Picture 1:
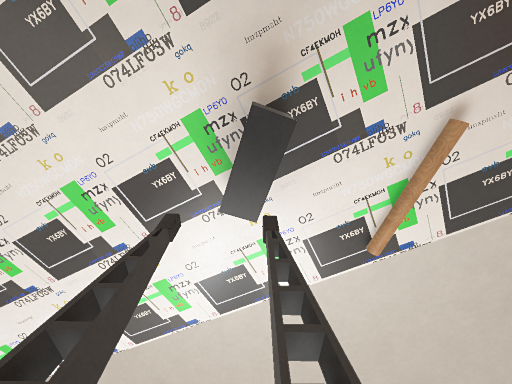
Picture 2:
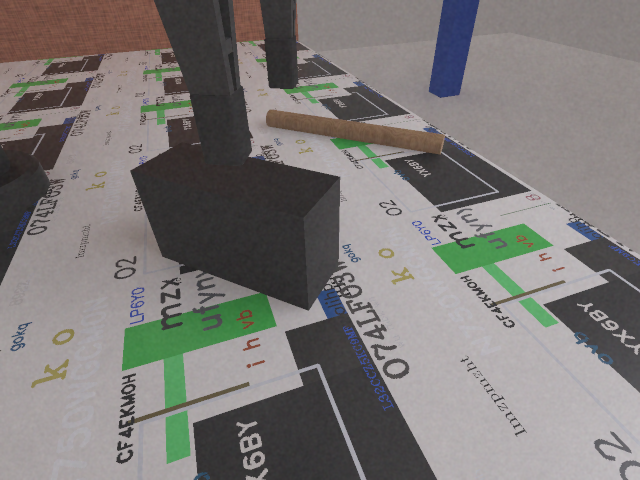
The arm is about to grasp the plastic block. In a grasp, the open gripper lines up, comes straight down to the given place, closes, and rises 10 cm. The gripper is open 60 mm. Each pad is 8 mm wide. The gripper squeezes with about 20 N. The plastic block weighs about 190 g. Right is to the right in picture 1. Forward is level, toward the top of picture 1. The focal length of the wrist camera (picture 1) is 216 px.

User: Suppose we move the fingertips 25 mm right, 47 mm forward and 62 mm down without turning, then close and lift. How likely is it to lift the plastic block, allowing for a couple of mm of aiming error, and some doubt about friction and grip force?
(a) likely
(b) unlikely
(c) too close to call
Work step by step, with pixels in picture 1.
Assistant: Open fingertips: (222, 138) and (289, 140)
Their height above the table: 34 mm
Way in: clear.
The fingers overlap it by 23 mm from their tips.
Width at the pads: 40 mm
Once gripped, the pads press on it about 15° from head-on.
Weight: about 190 g
Center of mass: (254, 160), 22 mm horizontally from the middle of where it's gripped
The pads can hold that.
Answer: a

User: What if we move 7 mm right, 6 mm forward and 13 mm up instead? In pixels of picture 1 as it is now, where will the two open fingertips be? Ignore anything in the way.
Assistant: (183, 223) and (272, 224)

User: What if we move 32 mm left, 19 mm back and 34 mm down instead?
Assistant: (160, 217) and (226, 218)

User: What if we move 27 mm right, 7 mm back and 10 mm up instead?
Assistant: (215, 236) and (300, 237)

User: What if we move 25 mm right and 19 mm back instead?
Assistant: (217, 240) and (294, 241)

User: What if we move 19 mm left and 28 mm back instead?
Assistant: (161, 250) and (237, 251)

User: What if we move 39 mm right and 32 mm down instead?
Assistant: (236, 200) and (305, 201)

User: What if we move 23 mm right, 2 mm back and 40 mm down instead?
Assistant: (220, 198) and (286, 199)

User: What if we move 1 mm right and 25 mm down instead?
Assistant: (191, 204) and (262, 205)
